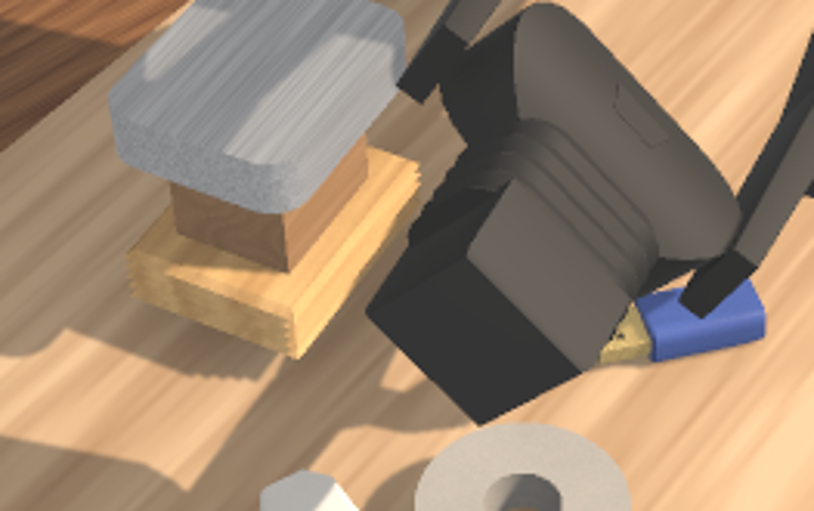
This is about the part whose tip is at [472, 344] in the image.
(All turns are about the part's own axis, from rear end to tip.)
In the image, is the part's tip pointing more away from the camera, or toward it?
toward
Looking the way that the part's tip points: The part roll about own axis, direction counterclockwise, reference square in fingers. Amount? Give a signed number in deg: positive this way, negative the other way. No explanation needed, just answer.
+12
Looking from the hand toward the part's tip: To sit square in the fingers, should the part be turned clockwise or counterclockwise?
clockwise
